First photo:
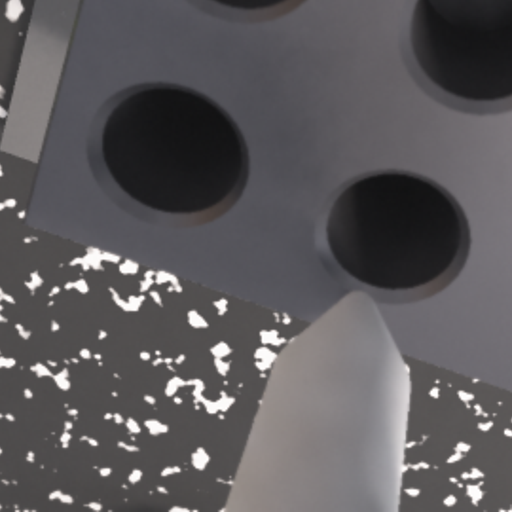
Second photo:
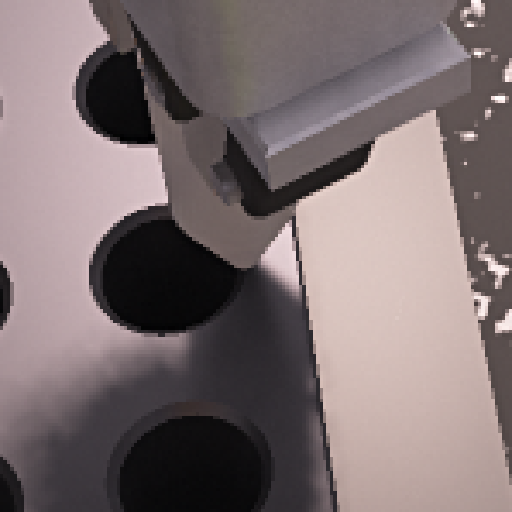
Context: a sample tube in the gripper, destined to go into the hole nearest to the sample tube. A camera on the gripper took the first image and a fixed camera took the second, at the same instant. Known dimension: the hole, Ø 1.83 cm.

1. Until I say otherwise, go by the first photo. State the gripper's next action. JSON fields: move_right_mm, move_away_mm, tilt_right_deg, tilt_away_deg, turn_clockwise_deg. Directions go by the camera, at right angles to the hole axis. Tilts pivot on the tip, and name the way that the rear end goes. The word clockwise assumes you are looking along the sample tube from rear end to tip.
{"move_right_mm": 2.9, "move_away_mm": -10.0, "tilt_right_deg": 0, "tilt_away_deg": -1, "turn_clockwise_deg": 0}
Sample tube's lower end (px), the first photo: (358, 303)
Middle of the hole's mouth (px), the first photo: (392, 239)
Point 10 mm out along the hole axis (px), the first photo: (384, 284)
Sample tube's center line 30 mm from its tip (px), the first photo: (316, 496)
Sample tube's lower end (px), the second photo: (244, 255)
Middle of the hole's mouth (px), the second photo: (167, 268)
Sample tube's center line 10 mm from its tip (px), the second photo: (237, 215)
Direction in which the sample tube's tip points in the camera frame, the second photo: [-0.05, 0.55, 0.83]
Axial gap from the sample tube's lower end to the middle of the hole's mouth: 2 mm
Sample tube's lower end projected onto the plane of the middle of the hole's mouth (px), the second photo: (245, 262)
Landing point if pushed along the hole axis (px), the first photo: (359, 296)
